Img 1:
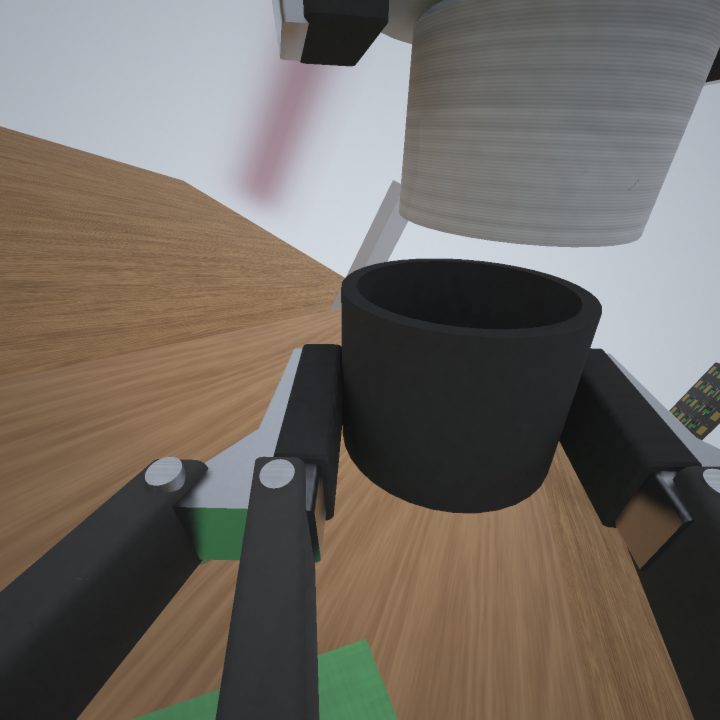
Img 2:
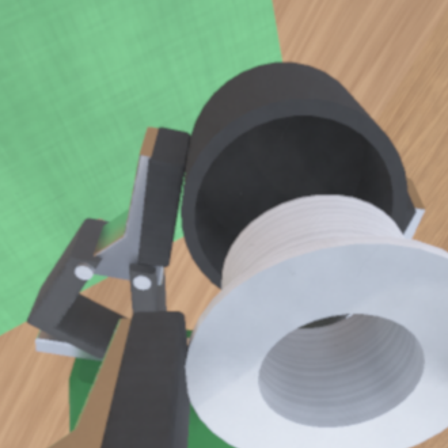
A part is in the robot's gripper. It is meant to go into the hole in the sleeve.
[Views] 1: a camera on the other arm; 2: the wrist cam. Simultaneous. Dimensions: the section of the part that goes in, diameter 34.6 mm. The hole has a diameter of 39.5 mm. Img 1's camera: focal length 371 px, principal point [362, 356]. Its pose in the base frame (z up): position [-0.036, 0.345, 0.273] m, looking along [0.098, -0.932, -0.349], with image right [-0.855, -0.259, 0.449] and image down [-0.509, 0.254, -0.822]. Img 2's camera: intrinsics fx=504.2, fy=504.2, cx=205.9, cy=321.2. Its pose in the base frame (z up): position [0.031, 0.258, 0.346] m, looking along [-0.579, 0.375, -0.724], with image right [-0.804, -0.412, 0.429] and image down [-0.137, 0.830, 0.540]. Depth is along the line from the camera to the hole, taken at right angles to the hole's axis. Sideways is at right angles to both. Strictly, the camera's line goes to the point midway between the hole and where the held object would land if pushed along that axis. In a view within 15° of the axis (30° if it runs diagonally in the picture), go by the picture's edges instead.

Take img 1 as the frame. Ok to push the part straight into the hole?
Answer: Not yet. Swing the part's back end 2° to the left and 3° further from the camera, pivoting on its leading end. Shift the part 5.7 mm to the left and 4.4 mm further from the camera. Then slide it straight in.
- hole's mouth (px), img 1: [462, 286]
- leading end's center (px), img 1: [510, 217]
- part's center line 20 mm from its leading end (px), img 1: [547, 53]
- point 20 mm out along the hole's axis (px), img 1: [480, 165]
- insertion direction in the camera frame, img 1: [-0.02, 0.88, 0.47]
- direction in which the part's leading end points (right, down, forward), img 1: [-0.03, 0.86, 0.52]
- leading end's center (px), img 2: [313, 279]
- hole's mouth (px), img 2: [292, 217]
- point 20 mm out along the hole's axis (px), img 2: [306, 269]
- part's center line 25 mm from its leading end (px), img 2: [339, 376]
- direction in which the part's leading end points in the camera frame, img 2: [0.00, -0.65, 0.76]
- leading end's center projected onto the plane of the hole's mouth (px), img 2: [304, 246]
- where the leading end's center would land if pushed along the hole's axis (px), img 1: [495, 297]

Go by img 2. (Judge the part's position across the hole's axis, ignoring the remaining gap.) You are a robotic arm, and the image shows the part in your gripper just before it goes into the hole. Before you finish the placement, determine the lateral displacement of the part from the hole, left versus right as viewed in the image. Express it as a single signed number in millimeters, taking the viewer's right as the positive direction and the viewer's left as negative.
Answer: +0.7 mm

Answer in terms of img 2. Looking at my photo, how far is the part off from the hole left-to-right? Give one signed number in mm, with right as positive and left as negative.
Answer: +0.7 mm

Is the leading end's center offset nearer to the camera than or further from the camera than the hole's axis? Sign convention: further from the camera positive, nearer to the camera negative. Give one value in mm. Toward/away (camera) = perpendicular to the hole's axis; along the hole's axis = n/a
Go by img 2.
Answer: 7.2

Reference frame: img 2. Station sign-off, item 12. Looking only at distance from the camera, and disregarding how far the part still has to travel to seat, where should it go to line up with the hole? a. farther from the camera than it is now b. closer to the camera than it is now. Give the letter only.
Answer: b

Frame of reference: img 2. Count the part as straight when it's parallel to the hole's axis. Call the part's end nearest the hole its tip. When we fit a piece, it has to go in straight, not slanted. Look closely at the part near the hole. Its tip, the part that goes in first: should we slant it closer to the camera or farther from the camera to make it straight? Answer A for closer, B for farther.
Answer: B
